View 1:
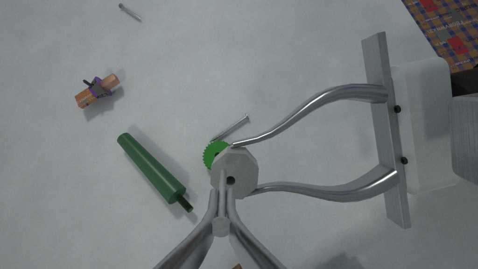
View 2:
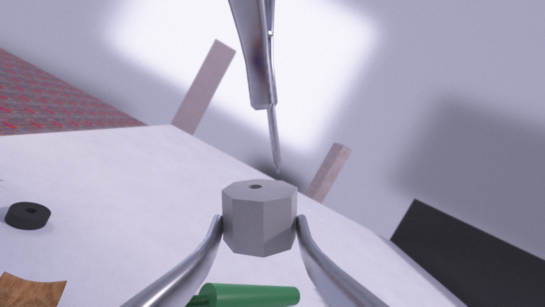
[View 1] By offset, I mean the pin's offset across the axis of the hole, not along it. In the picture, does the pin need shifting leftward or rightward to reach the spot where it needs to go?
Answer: It needs shifting rightward.

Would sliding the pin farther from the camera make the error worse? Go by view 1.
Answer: No

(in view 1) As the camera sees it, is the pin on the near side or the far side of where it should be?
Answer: the near side

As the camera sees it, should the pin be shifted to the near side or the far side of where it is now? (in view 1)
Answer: the far side

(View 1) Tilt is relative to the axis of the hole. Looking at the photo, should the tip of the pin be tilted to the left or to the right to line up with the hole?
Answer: To the right.

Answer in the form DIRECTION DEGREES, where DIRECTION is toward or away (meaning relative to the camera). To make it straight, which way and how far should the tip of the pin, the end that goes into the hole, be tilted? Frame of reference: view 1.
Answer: away 5

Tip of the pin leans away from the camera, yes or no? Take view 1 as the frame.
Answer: No
